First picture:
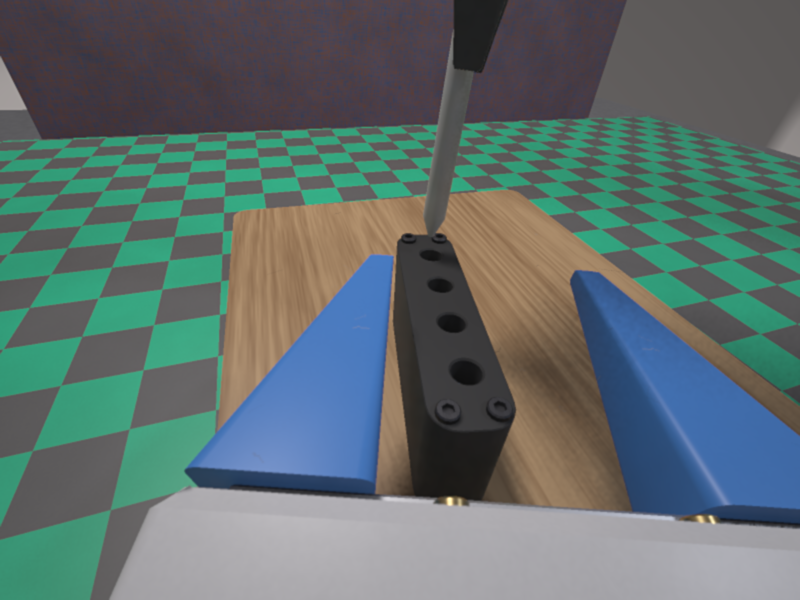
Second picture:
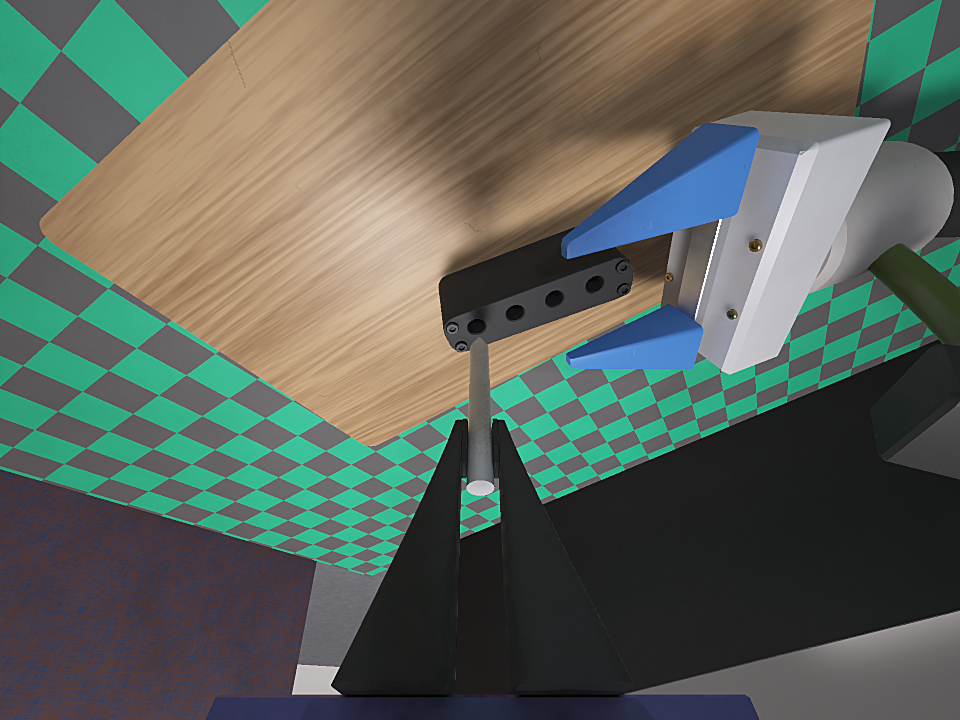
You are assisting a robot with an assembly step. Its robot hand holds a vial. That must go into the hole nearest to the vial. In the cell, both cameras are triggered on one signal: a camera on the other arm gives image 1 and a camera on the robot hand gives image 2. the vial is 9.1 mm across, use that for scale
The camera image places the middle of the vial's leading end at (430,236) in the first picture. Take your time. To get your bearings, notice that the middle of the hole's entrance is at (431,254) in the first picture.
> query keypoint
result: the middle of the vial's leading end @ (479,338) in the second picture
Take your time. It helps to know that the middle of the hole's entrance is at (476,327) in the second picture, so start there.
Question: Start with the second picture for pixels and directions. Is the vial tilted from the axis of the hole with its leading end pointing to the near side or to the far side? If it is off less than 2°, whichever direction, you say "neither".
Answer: Far side
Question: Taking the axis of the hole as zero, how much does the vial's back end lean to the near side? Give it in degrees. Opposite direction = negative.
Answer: 4
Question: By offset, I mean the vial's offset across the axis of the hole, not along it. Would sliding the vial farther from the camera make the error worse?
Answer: Yes
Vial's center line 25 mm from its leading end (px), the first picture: (441,174)
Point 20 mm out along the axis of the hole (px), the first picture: (436,210)
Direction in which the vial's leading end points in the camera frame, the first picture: [-0.12, 0.86, 0.50]
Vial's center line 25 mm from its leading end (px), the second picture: (479,370)
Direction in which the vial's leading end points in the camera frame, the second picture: [0.00, -0.61, 0.79]
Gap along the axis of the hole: 8.6 mm
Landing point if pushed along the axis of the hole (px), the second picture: (476,329)
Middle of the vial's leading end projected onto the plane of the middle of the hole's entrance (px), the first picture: (428,253)
